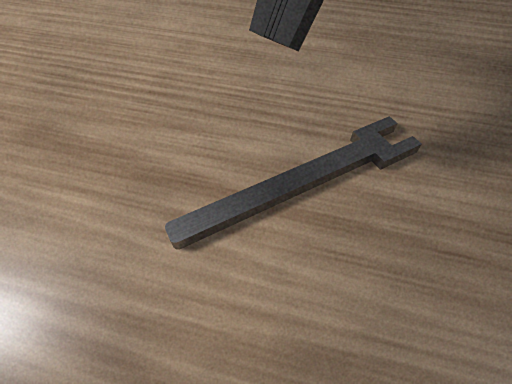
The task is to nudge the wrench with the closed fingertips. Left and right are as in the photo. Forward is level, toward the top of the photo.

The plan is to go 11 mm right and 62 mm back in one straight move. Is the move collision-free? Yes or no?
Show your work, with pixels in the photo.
Path of the gripper's tip: (273, 41) to (314, 141)
Height above the table: 75 mm to 75 mm
Nothing is in the way.
Answer: Yes
